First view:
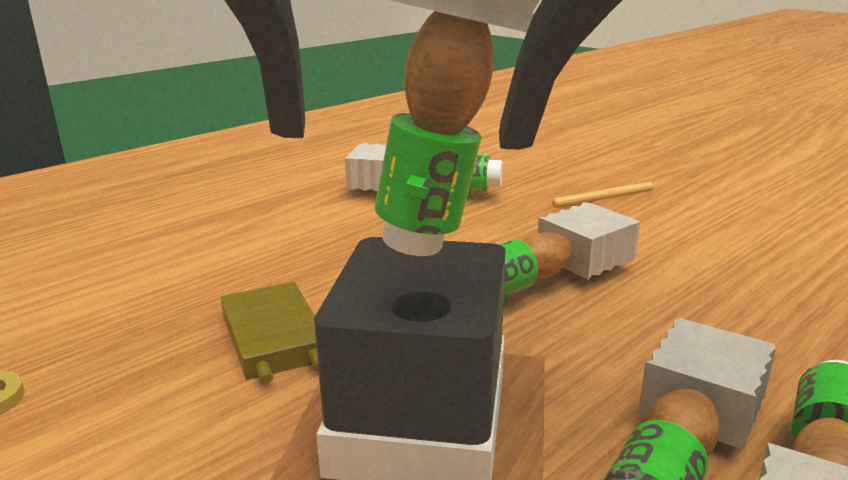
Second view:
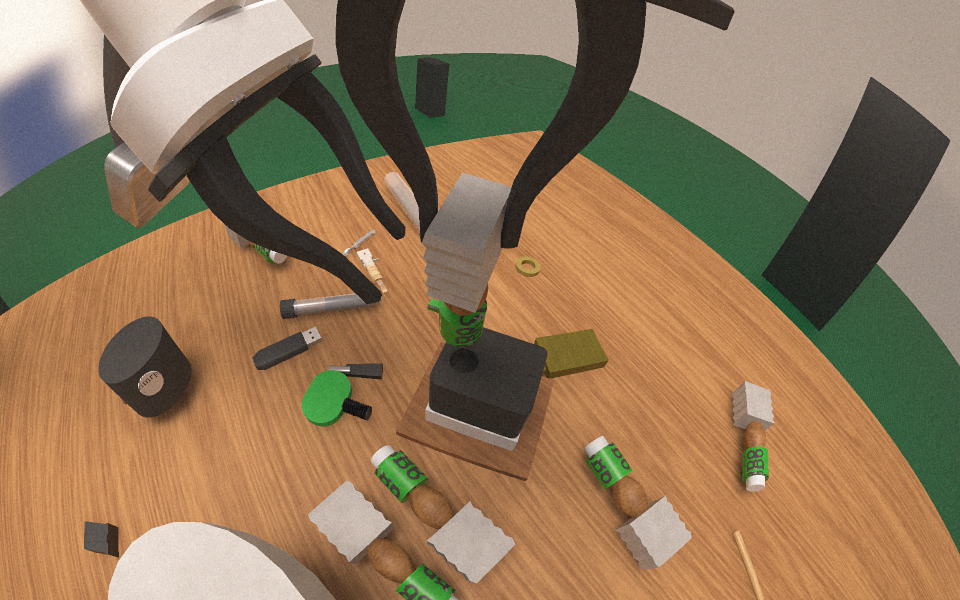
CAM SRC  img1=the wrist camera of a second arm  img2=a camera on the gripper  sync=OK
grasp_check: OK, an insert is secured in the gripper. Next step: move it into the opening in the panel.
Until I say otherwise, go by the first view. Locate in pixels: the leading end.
(411, 242)
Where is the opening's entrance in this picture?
(421, 306)
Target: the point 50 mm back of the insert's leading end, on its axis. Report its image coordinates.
(457, 32)
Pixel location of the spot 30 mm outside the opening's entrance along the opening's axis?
(420, 197)
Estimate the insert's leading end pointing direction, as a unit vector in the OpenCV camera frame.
[-0.20, 0.89, 0.41]
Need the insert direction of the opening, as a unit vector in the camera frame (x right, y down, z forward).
[0.01, 0.91, 0.42]
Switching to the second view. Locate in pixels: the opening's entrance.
(464, 360)
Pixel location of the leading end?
(460, 333)
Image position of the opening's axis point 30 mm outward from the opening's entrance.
(469, 325)
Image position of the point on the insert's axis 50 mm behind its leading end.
(465, 276)
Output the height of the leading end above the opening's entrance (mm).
19.9 mm
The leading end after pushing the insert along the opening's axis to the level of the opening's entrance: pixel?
(457, 355)
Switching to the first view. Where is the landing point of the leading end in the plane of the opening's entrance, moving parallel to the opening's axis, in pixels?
(412, 314)
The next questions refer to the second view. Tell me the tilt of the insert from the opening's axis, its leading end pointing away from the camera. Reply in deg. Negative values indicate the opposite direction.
12
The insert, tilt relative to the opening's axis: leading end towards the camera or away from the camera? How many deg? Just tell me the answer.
away, 12 degrees
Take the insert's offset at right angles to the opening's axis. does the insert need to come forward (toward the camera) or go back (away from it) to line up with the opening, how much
forward, 2.5 mm
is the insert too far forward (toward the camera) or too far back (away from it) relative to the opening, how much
too far back, 2.5 mm
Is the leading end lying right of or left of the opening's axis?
left
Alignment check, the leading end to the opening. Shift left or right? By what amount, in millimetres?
right, 3.9 mm
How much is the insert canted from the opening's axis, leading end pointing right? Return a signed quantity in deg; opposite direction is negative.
1
